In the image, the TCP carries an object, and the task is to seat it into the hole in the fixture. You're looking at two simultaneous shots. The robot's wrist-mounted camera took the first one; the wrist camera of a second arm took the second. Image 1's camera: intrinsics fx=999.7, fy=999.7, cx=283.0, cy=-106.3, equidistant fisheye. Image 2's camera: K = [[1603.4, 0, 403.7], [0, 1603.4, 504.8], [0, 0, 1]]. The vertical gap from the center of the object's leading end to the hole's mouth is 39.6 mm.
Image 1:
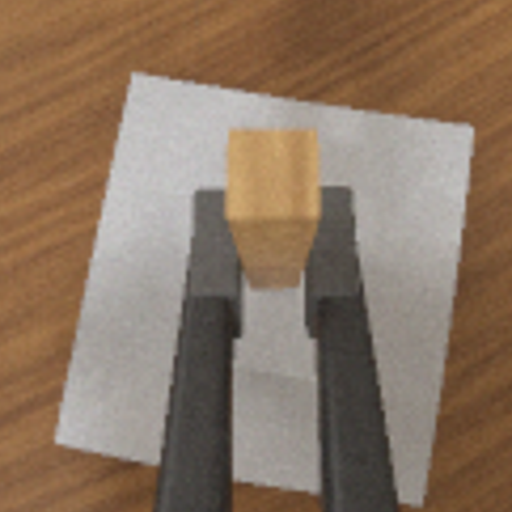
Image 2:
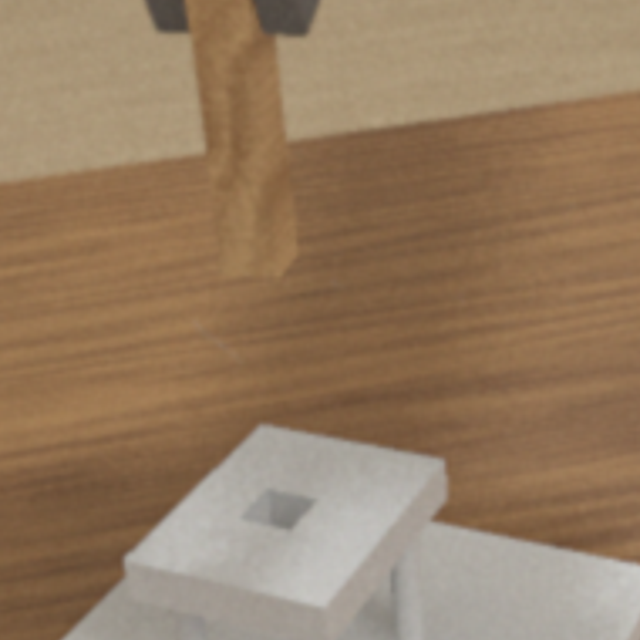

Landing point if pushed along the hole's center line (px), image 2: (288, 502)
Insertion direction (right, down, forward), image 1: [-0.01, 0.45, 0.89]
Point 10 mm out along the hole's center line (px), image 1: (278, 269)
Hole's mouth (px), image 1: (278, 274)

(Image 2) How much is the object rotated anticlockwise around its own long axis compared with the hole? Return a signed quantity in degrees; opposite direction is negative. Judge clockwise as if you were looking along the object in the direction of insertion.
10.0
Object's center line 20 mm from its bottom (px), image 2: (244, 125)

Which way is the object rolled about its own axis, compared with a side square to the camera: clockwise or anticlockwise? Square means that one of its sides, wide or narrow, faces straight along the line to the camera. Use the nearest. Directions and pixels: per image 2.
Clockwise
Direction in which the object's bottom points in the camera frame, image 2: [0.06, 0.84, 0.55]
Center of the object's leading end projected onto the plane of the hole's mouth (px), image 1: (274, 283)
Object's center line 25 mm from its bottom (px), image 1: (273, 249)
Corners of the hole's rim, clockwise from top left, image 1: (260, 250), (302, 257), (296, 298), (253, 291)
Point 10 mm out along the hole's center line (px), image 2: (271, 452)
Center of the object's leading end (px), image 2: (260, 264)
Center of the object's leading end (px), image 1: (273, 265)
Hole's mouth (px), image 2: (278, 509)

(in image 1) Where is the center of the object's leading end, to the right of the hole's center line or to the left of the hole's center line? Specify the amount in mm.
0.9 mm left

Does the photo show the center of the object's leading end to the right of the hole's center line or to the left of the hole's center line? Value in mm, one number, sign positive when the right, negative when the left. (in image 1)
-0.9
